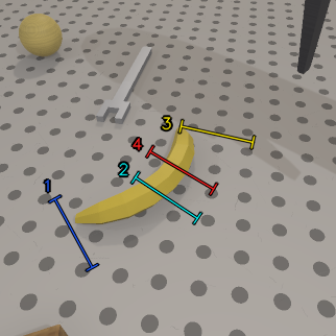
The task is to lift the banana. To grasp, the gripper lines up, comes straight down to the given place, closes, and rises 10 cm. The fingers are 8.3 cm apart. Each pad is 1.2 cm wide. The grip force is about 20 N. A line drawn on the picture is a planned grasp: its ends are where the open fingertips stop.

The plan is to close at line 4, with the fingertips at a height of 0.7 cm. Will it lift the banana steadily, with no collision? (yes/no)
yes
